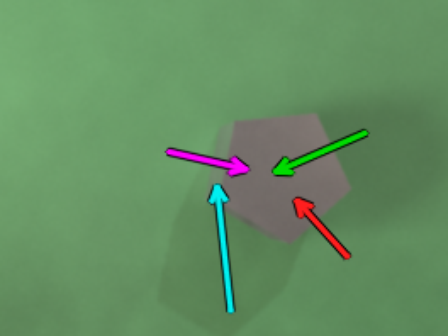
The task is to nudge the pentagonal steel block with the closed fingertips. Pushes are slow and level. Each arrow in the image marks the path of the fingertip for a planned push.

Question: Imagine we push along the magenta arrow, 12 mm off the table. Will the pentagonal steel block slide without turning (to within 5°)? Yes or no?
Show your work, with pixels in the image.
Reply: The push goes from [168, 151] to [245, 169].
In the image, it goes mostly right.
The center of mass is at [271, 174].
The push's line passes through the center of mass.
Pushing right, through the center of mass, slides it with almost no turn.
Answer: Yes
